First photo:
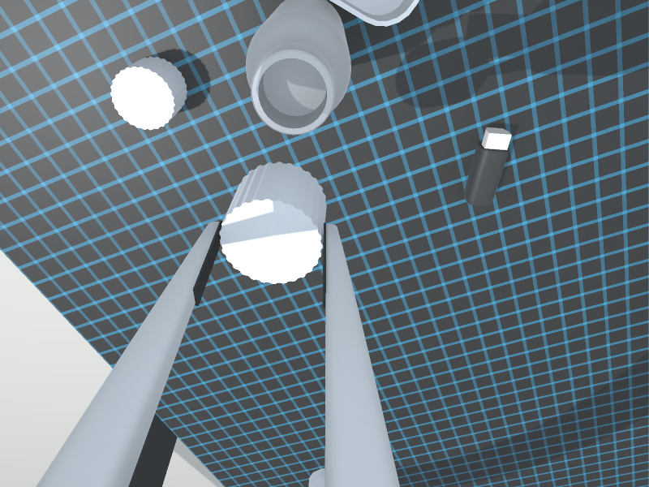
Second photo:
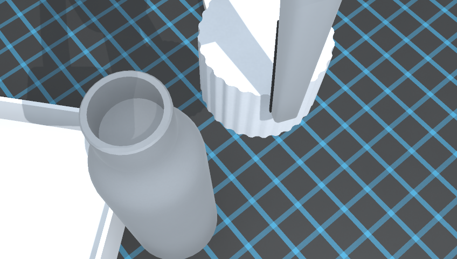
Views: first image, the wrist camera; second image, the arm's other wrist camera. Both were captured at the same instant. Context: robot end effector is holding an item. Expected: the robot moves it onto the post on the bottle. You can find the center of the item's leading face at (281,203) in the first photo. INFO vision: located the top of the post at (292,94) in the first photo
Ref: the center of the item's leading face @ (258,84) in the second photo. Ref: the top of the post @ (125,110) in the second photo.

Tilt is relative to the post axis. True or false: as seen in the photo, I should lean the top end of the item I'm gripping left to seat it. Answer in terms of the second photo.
True
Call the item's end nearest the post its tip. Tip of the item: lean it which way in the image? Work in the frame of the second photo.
Right
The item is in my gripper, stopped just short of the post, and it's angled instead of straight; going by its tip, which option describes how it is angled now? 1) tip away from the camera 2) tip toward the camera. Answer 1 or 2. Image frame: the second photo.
1
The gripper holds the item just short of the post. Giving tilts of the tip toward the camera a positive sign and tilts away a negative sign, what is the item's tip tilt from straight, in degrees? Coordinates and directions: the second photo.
-3°
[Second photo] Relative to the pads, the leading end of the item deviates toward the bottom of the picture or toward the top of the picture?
Up
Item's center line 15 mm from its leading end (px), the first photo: (276,223)
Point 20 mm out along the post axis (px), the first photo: (288,111)
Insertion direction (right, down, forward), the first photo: [0.00, -0.54, 0.84]
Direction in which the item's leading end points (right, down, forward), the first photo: [0.06, -0.58, 0.82]
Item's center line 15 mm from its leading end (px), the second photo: (262,60)
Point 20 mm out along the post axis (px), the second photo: (110,78)
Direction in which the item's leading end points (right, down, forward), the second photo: [-0.02, 0.38, 0.92]
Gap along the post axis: 2.6 mm
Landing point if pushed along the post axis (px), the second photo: (258,88)
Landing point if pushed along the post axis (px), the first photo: (282,200)
